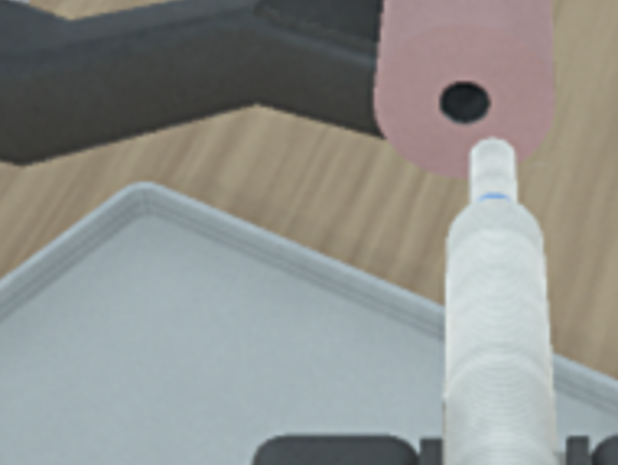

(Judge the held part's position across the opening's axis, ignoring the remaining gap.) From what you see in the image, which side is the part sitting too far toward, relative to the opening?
The right
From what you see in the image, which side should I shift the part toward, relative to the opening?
The left
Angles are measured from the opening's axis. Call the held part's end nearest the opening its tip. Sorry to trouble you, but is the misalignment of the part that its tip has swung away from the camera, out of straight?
Yes
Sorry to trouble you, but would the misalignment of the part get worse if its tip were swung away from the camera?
Yes
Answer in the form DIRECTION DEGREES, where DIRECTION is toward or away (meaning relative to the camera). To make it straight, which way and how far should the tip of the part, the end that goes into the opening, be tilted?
toward 6
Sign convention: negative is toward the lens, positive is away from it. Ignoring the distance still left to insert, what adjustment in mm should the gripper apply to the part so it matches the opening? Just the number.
0.9
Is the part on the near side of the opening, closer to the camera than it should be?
Yes
